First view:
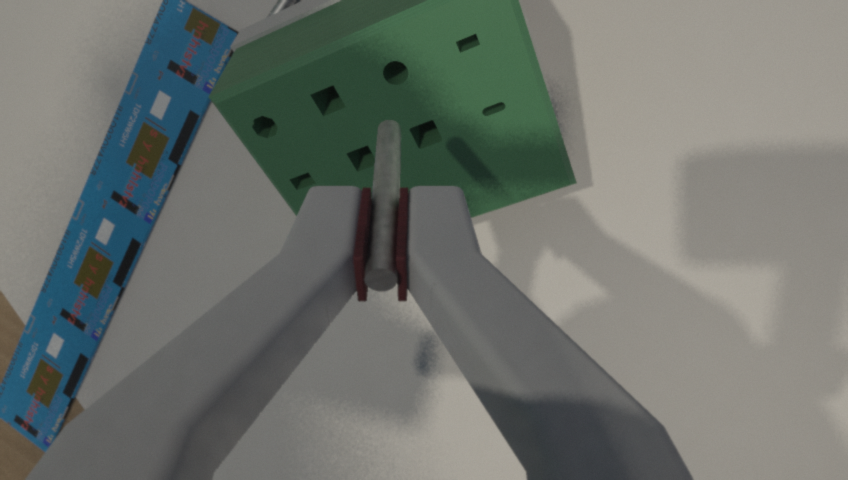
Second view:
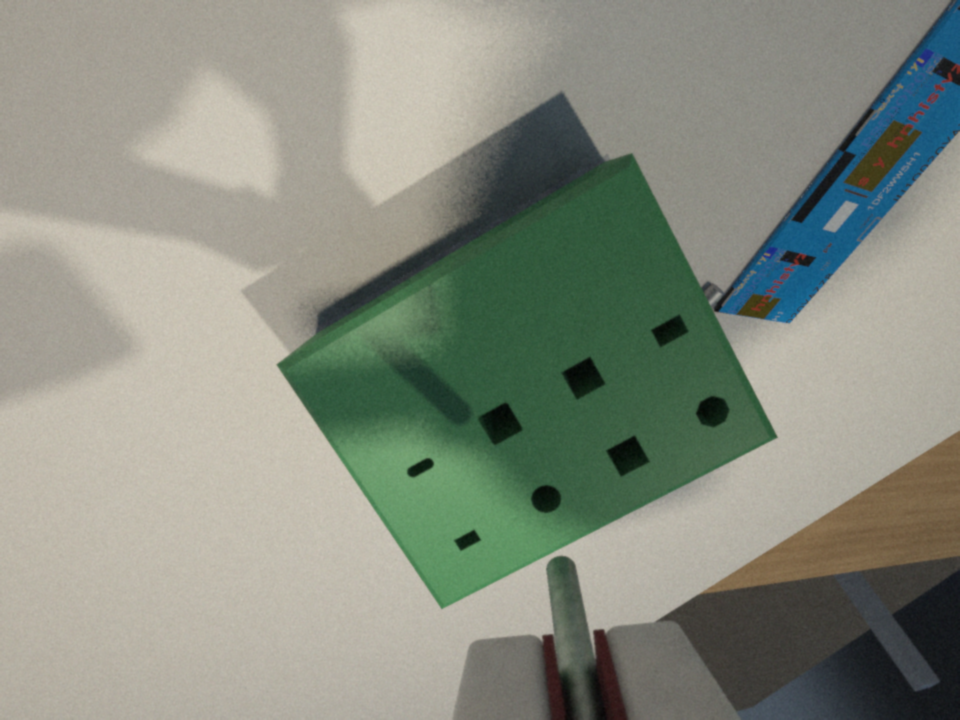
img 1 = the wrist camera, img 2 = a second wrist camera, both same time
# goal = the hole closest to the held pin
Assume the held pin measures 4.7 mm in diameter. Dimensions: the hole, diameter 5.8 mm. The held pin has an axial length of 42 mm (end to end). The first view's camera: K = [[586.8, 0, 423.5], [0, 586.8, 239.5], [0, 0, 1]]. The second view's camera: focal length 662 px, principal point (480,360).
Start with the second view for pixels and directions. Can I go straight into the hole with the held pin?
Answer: Yes. It's lined up and straight, so slide it straight in.
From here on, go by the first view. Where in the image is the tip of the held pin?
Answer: (389,130)
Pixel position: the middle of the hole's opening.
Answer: (395,73)
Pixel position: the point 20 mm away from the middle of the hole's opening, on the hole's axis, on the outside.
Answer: (392,116)
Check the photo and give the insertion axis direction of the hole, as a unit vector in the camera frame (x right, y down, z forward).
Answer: [0.00, -0.66, 0.75]
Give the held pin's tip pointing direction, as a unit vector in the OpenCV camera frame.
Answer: [-0.01, -0.66, 0.75]
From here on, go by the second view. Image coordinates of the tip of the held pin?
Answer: (561,569)
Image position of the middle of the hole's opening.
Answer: (546,499)
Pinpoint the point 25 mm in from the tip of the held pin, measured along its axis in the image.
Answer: (579,683)
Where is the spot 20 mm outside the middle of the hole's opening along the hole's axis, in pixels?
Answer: (555,552)
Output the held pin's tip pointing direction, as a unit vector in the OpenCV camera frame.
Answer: [0.03, -0.24, 0.97]
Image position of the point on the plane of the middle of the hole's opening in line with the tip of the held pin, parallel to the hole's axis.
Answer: (548,498)
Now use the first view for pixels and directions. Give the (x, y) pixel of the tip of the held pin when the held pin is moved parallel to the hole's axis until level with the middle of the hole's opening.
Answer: (393,73)
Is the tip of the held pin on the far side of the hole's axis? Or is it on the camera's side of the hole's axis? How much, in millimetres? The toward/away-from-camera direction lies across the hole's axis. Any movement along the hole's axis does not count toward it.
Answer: far side, 0.2 mm
